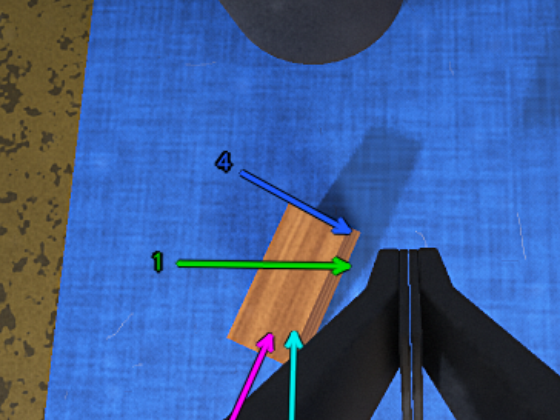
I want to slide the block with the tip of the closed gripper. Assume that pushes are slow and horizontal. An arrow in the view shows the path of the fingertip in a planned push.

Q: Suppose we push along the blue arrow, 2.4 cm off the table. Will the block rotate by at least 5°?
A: Yes.
